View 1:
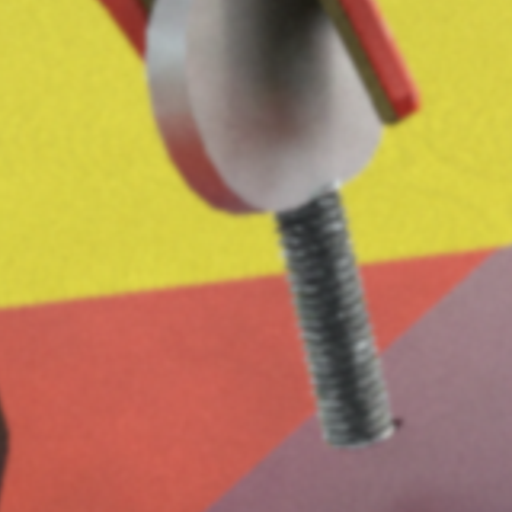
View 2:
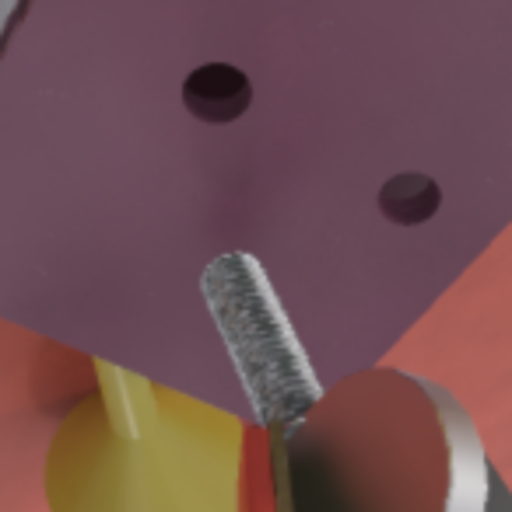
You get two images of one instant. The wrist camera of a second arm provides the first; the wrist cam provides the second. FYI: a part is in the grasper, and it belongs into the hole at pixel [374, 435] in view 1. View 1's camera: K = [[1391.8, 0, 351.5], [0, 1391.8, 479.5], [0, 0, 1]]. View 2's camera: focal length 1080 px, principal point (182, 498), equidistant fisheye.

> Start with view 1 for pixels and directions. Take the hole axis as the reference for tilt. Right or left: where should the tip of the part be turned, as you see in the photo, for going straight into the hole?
right

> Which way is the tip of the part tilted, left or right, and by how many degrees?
Left, 14.6 degrees

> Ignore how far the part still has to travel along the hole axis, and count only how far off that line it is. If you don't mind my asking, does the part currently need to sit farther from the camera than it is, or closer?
farther

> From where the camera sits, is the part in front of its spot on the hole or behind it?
in front

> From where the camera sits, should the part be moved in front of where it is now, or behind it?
behind

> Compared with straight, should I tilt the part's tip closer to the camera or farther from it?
Closer to the camera.
